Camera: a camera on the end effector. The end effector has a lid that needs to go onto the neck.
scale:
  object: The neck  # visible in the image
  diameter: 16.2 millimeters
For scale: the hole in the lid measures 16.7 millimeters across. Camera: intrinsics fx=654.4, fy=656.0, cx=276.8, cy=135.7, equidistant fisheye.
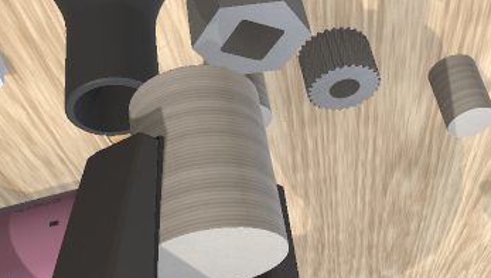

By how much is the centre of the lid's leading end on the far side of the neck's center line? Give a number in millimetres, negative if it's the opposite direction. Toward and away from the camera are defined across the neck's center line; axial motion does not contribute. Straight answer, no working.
-5
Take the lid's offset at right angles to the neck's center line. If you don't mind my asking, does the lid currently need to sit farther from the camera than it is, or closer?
farther
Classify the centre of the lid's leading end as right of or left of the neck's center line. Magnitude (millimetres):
right, 13 mm
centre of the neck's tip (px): (113, 109)
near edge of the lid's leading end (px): (194, 63)
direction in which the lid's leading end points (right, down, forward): [-0.18, -0.83, 0.53]
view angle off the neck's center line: 54°
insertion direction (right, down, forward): [-0.17, -0.83, 0.53]
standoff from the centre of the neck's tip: 4 mm
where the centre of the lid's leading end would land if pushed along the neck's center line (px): (191, 85)
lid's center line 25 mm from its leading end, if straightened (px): (214, 253)
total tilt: 0°
